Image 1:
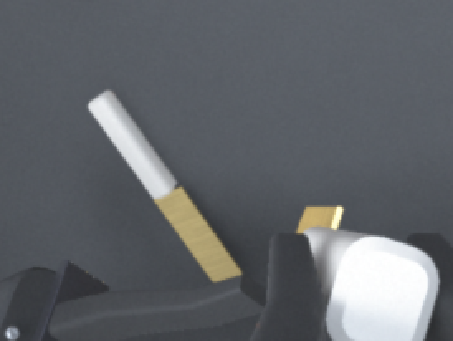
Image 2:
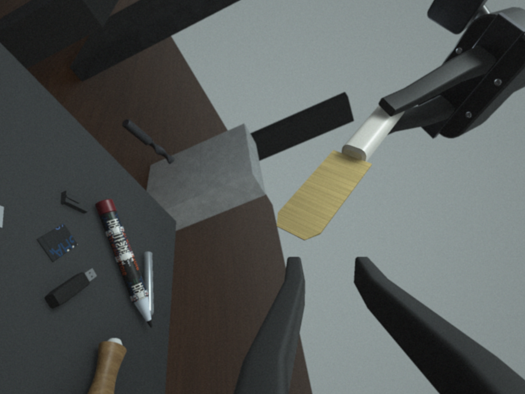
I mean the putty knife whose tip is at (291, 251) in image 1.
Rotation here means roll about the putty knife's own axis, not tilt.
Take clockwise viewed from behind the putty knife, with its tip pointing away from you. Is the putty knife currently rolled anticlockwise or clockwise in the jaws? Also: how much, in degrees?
Clockwise, 18°

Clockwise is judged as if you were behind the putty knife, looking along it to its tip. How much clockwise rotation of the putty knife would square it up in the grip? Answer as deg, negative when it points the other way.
-18

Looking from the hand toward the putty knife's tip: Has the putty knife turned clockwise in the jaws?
Yes
